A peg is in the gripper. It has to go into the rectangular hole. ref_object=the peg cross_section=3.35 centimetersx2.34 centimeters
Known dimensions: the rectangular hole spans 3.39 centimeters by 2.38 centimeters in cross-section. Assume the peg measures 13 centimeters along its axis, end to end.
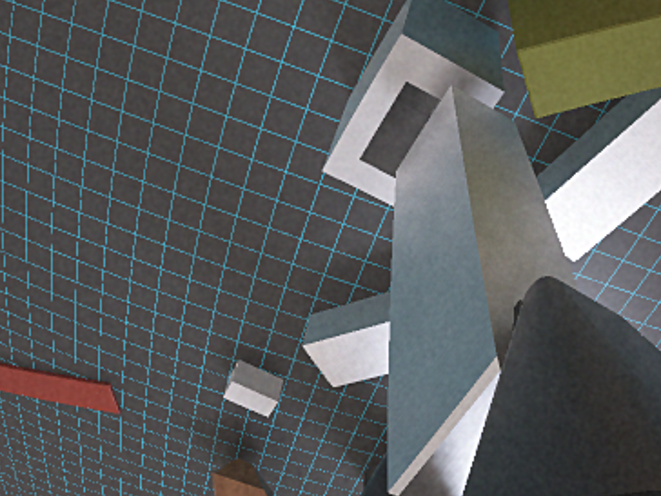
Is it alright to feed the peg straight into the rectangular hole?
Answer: Not yet. Tilt the peg's back end 3 deg to the left and 7 deg further from the camera, pivoting on its tip. Move the peg 14 mm to the left and 5 mm further from the camera. Then slide it straight in.
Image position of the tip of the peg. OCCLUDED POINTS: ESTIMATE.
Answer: (454, 144)
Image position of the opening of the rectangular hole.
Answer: (412, 137)
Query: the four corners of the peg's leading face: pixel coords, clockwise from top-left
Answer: (452, 88), (508, 121), (456, 197), (401, 168)
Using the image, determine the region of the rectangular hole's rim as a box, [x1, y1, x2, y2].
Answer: [359, 81, 468, 189]
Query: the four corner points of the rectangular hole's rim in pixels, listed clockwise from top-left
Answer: (406, 81), (468, 115), (418, 189), (359, 159)
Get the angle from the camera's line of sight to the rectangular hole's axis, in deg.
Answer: 28 deg
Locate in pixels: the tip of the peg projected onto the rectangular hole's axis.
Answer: (409, 155)
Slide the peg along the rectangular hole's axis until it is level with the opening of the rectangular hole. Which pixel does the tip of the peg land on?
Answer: (455, 127)
